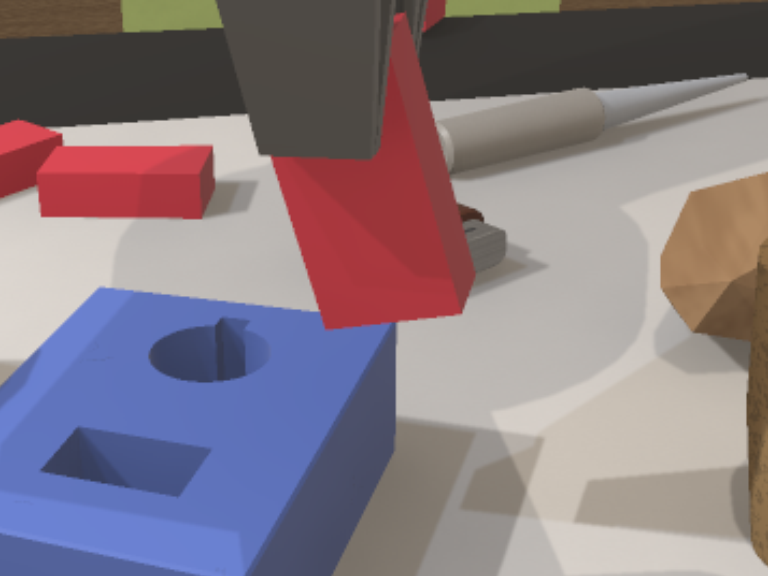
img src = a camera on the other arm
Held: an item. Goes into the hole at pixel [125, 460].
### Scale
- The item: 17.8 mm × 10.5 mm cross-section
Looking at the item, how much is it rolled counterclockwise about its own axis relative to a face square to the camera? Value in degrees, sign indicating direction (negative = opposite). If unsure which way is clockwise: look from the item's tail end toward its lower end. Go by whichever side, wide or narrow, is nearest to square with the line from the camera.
-19.1
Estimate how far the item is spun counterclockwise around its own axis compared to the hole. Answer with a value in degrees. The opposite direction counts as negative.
1.6
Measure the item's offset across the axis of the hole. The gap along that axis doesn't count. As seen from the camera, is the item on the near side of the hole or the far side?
far
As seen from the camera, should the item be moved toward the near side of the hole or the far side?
near
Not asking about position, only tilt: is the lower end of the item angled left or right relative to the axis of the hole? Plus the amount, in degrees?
14.8 degrees right
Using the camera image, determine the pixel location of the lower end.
(400, 302)
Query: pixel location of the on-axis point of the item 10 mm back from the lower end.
(380, 235)
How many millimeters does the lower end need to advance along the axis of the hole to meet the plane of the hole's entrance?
12.7 mm
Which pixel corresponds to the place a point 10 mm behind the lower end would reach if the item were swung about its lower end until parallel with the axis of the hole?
(401, 232)
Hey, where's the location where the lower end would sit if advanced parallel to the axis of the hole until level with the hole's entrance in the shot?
(399, 387)
